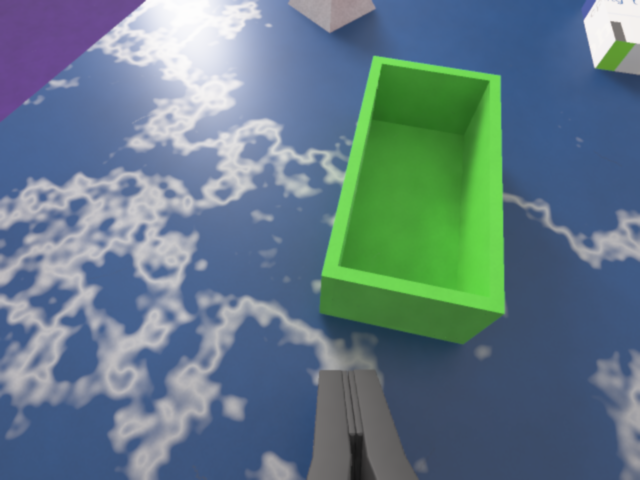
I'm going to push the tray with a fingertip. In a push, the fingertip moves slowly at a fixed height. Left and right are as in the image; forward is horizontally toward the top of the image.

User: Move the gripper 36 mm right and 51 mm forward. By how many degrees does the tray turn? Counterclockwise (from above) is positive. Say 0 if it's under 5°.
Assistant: 16
